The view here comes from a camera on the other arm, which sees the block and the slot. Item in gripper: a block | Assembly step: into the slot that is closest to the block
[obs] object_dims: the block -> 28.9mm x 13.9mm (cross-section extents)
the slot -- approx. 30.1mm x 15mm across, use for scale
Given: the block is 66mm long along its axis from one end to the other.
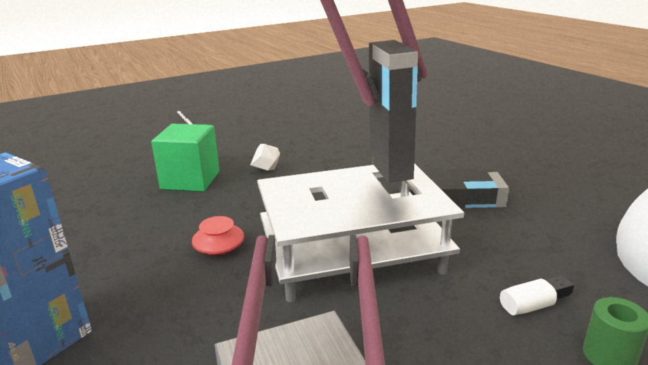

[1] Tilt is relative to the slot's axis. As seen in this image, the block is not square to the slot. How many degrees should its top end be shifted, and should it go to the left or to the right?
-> 1.8 degrees, to the right
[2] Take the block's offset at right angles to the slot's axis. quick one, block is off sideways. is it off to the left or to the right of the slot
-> to the left
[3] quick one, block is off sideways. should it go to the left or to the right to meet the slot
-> to the right
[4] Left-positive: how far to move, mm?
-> -2.9 mm
